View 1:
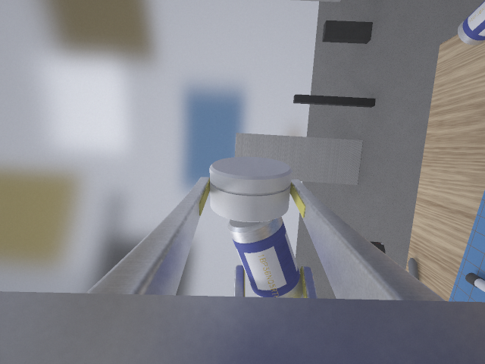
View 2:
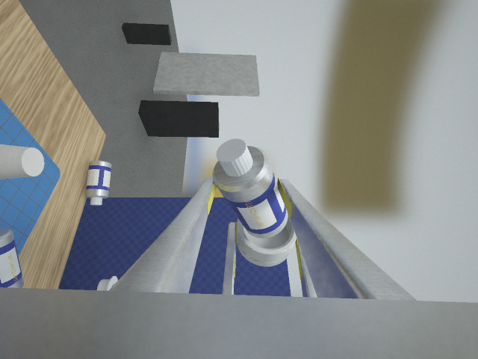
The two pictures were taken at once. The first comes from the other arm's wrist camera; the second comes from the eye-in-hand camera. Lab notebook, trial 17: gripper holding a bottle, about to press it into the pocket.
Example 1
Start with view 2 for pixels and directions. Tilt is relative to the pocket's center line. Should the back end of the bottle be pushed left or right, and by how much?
Right, 19°

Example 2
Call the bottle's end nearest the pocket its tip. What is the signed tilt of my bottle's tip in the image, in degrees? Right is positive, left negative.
19°

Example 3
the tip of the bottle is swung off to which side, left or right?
right

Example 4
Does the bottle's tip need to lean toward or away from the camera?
It needs to lean toward the camera.

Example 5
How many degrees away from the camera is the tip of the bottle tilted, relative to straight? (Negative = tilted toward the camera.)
6°

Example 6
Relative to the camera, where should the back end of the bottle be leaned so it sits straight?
Away from the camera

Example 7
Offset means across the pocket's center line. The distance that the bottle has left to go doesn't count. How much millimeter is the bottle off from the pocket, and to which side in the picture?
2.2 mm to the left
